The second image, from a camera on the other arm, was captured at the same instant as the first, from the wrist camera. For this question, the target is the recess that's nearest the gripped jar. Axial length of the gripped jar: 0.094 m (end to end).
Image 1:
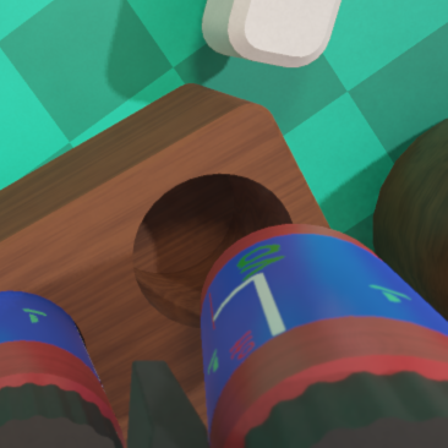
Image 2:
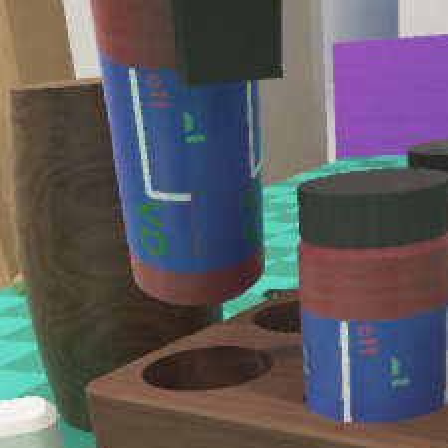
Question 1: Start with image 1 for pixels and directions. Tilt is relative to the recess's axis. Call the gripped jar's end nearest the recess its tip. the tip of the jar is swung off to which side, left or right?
right
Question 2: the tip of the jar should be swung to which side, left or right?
left
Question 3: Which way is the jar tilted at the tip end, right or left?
Right
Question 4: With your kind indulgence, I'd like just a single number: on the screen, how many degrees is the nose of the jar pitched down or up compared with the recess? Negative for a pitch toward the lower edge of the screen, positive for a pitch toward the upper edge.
-5°
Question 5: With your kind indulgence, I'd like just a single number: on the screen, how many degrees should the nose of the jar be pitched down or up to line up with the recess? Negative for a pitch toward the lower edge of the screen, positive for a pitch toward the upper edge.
+5°
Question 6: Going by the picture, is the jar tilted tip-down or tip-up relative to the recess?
tip-down
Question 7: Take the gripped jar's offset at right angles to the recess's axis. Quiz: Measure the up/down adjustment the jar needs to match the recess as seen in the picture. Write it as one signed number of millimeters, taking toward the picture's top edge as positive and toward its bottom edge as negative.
+4.0 mm
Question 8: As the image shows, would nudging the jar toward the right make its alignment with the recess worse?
Yes
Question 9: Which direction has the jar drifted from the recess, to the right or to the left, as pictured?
It has drifted to the right.
